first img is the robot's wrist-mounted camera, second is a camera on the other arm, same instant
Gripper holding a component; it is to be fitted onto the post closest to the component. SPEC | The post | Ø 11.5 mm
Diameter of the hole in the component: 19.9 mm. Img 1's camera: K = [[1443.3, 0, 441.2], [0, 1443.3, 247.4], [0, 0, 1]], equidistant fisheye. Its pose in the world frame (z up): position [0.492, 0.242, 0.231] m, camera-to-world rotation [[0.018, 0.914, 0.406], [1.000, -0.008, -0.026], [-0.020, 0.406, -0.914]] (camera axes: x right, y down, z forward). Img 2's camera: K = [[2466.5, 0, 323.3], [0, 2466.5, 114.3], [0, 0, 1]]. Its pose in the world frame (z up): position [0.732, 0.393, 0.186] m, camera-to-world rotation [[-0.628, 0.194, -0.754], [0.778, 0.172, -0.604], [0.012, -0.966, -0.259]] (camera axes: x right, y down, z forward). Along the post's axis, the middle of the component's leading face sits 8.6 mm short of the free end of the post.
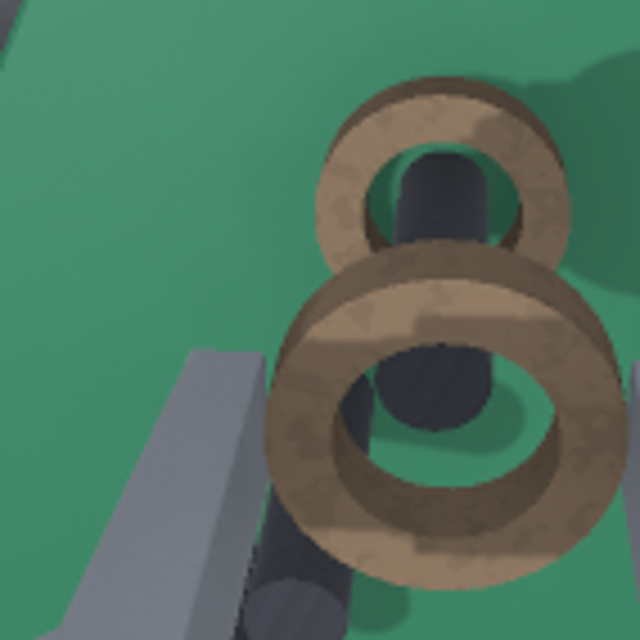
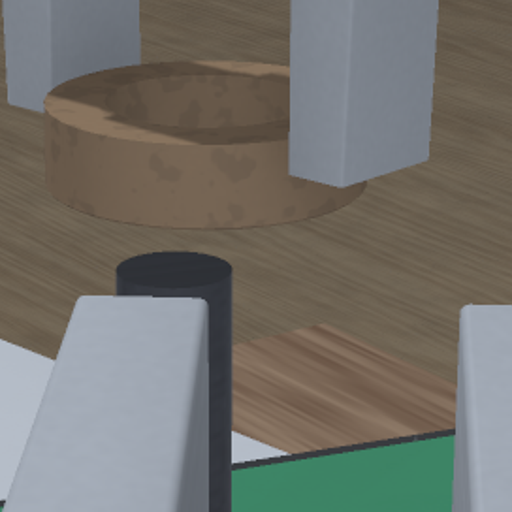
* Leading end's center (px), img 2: (206, 181)
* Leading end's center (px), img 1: (447, 397)
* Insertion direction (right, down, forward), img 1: [0.02, -0.41, 0.91]
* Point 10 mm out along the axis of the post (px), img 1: (431, 434)
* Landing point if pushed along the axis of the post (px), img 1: (448, 352)
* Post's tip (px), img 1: (433, 381)
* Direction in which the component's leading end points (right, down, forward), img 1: [0.02, -0.41, 0.91]
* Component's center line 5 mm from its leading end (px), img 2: (206, 132)
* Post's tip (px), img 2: (174, 269)
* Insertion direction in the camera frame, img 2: [-0.01, 0.97, 0.26]
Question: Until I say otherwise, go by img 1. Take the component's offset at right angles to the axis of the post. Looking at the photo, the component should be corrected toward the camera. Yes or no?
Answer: No
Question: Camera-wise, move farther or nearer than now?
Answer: Farther
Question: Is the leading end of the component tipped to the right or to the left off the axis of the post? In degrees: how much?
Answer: 0.3° left
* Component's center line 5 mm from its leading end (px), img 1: (446, 425)
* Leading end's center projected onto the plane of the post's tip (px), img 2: (206, 264)
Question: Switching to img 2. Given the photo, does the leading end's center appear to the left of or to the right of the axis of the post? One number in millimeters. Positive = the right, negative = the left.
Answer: 3.2
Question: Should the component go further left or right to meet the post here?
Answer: left
